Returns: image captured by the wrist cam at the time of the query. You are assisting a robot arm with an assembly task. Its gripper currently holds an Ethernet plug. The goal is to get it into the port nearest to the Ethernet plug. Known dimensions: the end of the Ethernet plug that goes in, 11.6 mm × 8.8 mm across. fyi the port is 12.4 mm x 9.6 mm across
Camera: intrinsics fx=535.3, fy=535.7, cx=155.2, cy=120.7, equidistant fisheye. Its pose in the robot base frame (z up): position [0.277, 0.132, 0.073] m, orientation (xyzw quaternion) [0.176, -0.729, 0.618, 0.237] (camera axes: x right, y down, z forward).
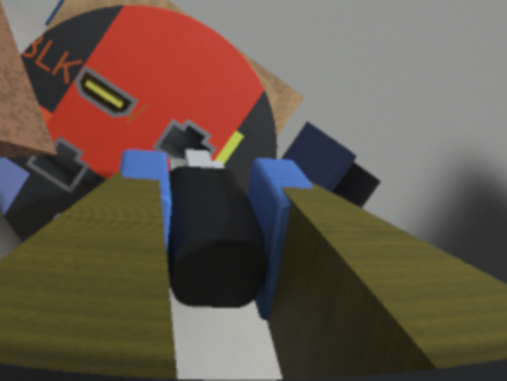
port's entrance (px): (184, 148)
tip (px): (194, 173)
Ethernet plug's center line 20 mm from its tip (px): (202, 207)
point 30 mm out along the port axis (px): (197, 179)
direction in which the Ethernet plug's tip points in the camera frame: [-0.01, -0.24, 0.97]
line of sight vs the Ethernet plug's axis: 20°

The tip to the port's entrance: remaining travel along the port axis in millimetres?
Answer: Can't tell exactly when looking along the axis: roughly 14 to 30 mm. A side view would settle it.
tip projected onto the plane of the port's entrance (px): (184, 148)

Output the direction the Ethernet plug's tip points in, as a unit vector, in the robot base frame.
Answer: [0.01, -1.00, 0.07]

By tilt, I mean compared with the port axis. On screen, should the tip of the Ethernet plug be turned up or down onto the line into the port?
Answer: down

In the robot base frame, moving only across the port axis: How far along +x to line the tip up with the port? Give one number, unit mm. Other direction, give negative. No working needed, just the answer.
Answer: 0

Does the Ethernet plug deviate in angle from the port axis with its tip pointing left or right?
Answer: right

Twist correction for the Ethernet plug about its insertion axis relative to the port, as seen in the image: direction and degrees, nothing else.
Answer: clockwise 30°

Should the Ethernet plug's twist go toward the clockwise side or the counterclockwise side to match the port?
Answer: clockwise
